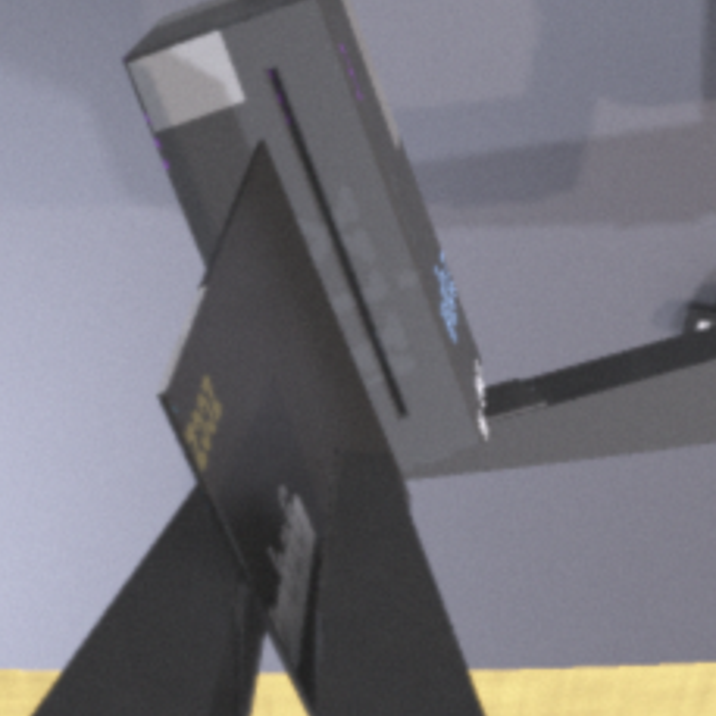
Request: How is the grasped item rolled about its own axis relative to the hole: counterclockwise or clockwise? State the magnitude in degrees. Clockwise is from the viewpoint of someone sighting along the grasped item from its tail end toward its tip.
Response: 1.0° counterclockwise
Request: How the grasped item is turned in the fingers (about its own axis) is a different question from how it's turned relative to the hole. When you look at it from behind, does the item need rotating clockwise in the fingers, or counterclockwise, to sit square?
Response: clockwise
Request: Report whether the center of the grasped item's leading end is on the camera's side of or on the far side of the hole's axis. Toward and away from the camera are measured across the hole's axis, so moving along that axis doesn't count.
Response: far side
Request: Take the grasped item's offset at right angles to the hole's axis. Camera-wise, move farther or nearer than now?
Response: Nearer
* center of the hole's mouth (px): (338, 247)
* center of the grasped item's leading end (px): (336, 325)
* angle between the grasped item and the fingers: 0.0°
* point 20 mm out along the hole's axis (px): (329, 294)
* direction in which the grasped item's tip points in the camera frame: [-0.01, -0.29, 0.96]
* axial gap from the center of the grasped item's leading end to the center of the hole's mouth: 15.2 mm
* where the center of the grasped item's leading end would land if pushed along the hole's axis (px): (343, 288)
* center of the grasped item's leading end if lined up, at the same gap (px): (331, 282)
